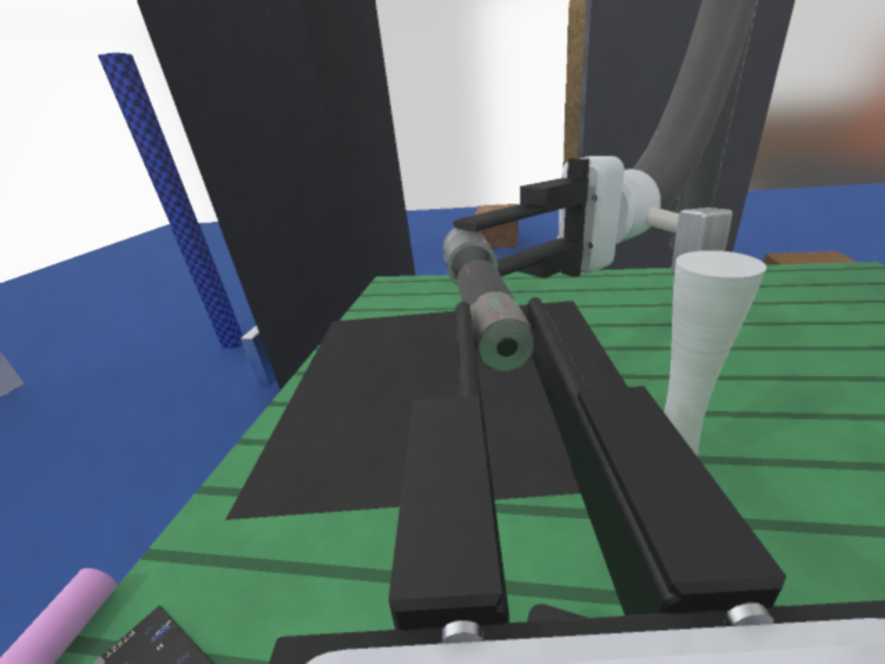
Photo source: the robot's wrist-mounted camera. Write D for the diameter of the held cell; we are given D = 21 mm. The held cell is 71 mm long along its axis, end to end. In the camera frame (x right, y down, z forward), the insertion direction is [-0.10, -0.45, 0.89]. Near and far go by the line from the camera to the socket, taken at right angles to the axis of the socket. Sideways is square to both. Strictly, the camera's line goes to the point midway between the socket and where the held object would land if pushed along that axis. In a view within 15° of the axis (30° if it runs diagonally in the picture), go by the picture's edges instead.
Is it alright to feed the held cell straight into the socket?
Yes. It's lined up and straight, so guide it straight in.
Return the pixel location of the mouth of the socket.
(472, 266)
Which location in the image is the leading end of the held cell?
(478, 280)
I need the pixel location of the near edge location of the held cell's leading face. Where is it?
(470, 261)
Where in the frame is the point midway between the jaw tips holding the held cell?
(498, 323)
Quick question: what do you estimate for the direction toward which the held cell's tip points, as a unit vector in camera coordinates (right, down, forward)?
[-0.10, -0.45, 0.89]
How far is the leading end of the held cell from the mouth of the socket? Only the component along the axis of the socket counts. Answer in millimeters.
21.9 mm
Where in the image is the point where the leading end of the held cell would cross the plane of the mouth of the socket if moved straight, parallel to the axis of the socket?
(472, 267)
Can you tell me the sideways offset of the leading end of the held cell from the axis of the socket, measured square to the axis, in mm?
0.4
